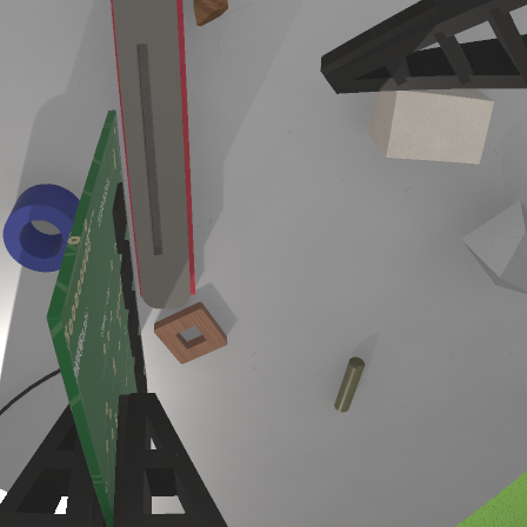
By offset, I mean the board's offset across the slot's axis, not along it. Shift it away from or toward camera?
Away

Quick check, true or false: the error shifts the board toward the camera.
True

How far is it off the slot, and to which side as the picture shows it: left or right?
2.5 mm to the left

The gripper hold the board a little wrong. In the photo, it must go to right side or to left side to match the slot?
Right side
